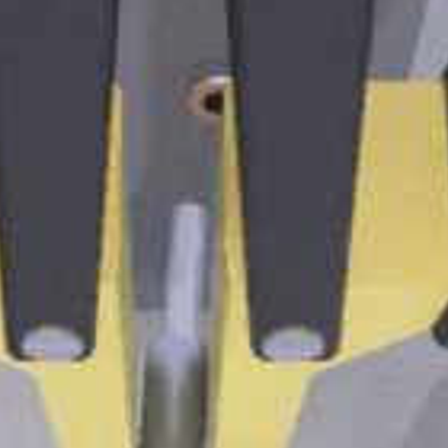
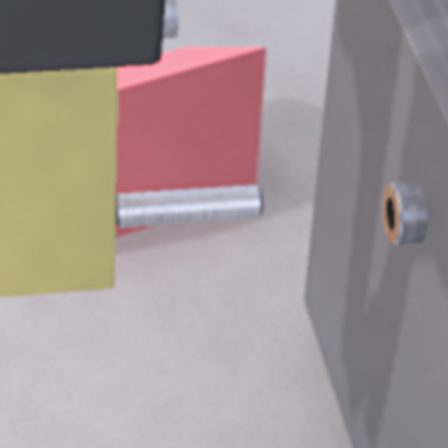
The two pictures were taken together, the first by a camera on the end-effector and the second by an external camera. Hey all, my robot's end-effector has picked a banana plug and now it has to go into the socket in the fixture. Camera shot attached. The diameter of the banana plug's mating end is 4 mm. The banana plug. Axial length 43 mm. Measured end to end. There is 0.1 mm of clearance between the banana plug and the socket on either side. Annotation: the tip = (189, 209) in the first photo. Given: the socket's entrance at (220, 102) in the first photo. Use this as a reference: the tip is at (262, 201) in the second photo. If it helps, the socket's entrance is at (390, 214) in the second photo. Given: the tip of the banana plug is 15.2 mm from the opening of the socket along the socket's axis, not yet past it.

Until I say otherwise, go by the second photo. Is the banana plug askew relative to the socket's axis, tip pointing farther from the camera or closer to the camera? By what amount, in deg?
Closer, 5°
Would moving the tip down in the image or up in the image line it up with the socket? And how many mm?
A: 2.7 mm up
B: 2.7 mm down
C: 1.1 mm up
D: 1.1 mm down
B
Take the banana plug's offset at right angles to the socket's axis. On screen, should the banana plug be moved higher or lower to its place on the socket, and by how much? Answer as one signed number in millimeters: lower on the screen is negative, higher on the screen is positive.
-2.7 mm
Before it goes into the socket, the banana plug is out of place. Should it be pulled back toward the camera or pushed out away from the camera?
Pulled back
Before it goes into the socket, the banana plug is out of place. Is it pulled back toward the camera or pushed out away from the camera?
Pushed out
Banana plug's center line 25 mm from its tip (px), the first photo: (174, 408)
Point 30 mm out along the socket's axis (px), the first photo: (223, 323)
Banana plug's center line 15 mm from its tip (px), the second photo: (139, 209)
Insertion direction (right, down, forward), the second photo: [0.98, -0.09, 0.19]
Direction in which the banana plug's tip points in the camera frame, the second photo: [0.99, -0.07, 0.11]
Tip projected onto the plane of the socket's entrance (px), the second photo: (383, 192)
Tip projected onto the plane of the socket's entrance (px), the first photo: (189, 100)
